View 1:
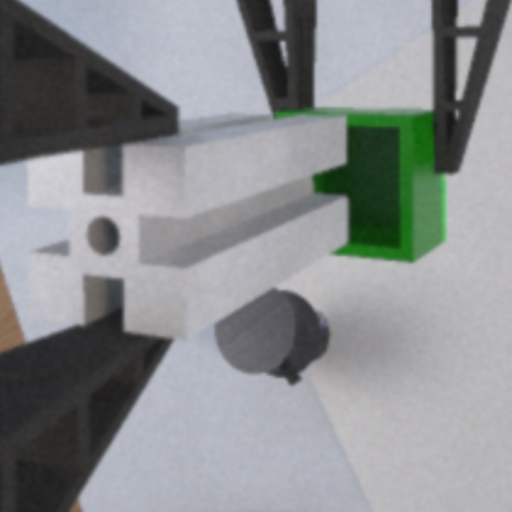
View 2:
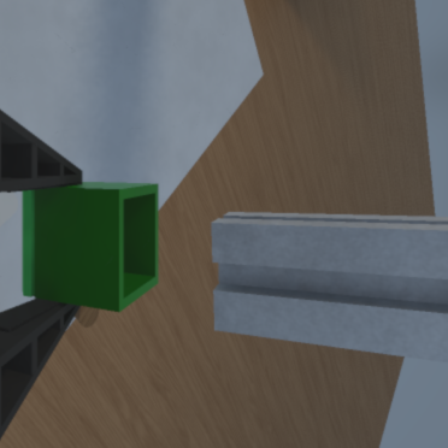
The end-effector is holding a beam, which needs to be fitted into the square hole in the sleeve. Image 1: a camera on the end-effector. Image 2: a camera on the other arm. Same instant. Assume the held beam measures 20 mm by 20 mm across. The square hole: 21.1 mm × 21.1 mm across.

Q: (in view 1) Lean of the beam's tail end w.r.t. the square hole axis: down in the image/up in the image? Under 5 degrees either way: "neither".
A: neither

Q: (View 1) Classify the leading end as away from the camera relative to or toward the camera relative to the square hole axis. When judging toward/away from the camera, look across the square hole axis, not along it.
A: away

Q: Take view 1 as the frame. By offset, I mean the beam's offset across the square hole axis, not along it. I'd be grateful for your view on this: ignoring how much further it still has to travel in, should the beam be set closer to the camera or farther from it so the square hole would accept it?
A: closer

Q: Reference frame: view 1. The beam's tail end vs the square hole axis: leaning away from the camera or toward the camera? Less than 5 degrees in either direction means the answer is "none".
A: none

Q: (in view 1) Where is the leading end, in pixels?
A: [286, 176]

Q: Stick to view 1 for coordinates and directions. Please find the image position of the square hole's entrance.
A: [341, 184]

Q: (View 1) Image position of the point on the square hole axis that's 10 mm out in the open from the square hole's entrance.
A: [322, 190]

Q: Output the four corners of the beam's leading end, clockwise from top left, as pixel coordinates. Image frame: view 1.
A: [229, 113], [345, 116], [347, 242], [231, 233]

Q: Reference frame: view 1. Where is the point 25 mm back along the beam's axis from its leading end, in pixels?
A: [223, 196]

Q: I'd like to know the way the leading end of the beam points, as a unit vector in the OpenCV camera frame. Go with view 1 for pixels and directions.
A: [0.46, 0.01, 0.89]

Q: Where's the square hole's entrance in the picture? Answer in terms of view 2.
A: [140, 241]

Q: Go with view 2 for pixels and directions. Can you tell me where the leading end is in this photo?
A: [222, 265]

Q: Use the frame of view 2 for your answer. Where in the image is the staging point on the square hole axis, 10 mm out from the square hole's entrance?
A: [183, 245]

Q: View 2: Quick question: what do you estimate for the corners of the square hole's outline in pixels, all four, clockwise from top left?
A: [123, 199], [155, 192], [155, 276], [123, 298]

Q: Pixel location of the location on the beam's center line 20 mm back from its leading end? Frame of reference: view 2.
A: [334, 273]

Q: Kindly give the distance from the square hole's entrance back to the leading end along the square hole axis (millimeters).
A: 19

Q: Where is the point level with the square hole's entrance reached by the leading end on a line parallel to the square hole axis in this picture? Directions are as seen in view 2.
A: [136, 256]

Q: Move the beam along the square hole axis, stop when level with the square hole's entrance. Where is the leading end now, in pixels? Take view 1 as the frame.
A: [326, 166]

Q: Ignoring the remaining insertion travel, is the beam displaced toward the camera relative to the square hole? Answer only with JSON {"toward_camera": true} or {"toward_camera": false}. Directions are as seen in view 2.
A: {"toward_camera": true}

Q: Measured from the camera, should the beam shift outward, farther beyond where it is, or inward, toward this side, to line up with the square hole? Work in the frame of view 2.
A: Outward
